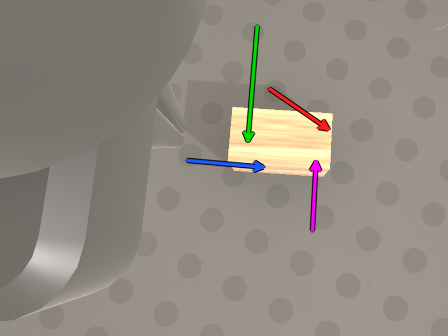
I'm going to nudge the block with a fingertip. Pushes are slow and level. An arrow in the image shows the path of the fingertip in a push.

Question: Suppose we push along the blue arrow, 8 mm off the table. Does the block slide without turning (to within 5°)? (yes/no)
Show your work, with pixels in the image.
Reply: The push goes from (187, 160) to (262, 167).
In the image, it goes mostly right.
The center of mass is at (280, 143).
The push's line passes below the center of mass.
Pushing right, below the center of mass, turns it counterclockwise.
Answer: no
